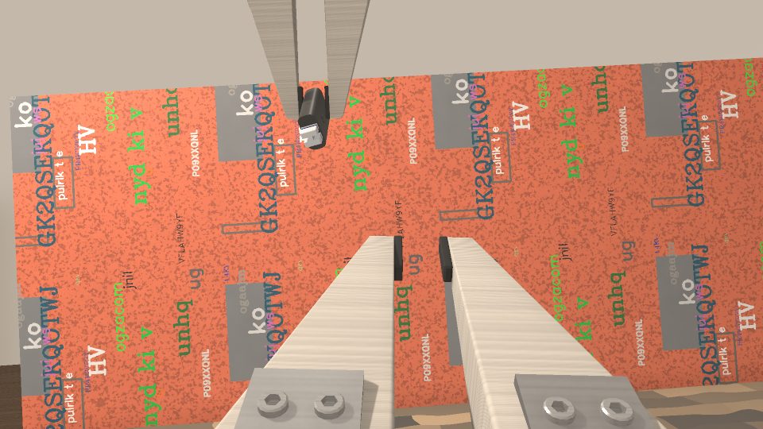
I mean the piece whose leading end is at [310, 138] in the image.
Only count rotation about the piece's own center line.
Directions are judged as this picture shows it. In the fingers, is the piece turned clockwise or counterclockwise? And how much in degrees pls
counterclockwise, 16 degrees
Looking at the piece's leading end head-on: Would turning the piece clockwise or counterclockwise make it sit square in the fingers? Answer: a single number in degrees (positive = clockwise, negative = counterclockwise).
16
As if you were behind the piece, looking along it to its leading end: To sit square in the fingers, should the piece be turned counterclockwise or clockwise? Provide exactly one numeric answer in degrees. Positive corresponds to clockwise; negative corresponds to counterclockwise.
-16
